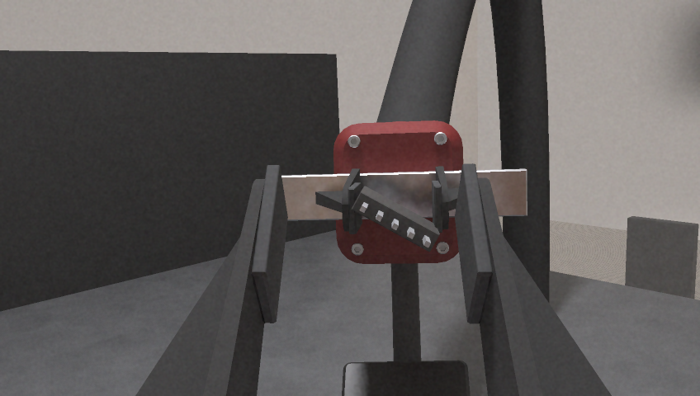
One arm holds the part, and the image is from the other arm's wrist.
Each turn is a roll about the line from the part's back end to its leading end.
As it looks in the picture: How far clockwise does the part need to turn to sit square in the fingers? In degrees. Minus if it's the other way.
-30
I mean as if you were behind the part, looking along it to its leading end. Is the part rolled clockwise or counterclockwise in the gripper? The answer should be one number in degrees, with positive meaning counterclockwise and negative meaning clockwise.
30
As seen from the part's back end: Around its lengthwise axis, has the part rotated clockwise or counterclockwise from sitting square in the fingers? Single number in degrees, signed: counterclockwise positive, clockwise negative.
30
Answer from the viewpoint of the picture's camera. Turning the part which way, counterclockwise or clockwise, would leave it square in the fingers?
Counterclockwise
